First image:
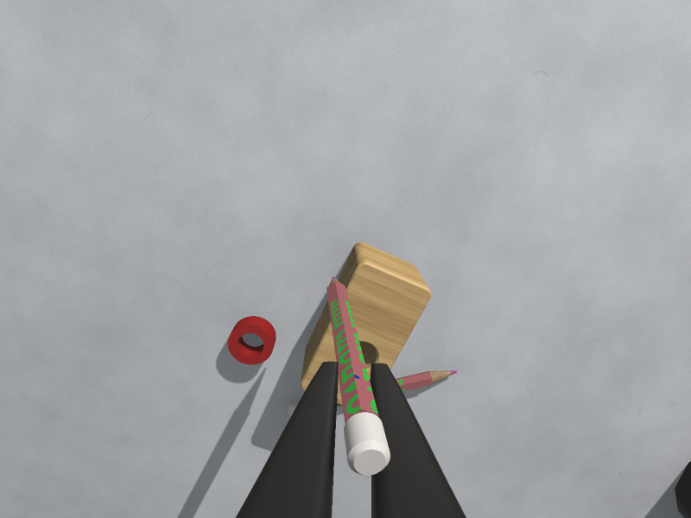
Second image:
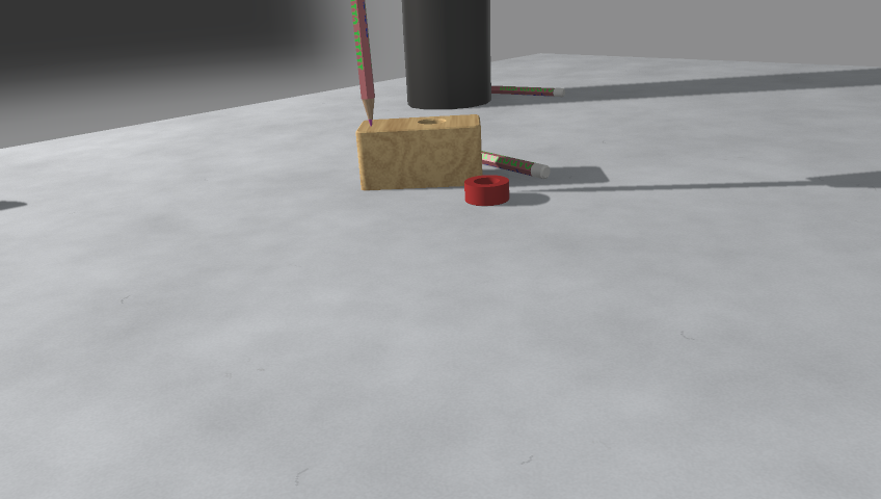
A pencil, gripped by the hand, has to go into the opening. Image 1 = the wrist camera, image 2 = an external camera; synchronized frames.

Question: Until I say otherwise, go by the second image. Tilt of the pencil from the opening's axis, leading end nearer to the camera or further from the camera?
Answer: nearer
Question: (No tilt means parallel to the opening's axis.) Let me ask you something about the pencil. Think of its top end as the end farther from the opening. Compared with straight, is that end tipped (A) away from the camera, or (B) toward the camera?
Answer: A
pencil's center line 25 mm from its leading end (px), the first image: (338, 303)
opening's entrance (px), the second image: (432, 121)
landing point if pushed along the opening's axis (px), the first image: (333, 274)
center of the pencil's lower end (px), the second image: (371, 126)
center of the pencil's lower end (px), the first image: (333, 277)
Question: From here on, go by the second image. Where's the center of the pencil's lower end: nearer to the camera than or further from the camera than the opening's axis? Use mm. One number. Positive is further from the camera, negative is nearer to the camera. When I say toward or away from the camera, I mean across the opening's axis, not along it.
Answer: -23.5
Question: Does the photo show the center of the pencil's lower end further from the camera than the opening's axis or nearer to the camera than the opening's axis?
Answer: nearer
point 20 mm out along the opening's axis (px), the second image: (429, 83)
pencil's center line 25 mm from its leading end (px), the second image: (365, 76)
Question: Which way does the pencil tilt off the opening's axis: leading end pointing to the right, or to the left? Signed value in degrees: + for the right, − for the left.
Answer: 1
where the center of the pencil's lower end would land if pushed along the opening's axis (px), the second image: (371, 133)
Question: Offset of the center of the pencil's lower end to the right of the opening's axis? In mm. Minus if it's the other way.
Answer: -32.0
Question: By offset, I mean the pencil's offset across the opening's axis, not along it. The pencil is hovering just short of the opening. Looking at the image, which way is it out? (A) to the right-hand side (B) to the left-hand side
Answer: B
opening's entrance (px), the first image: (361, 357)
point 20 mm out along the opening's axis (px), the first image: (364, 385)
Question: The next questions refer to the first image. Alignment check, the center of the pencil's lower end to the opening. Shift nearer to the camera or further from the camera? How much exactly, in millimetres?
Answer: 38.7 mm further
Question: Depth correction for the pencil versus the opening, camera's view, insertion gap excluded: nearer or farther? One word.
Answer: farther
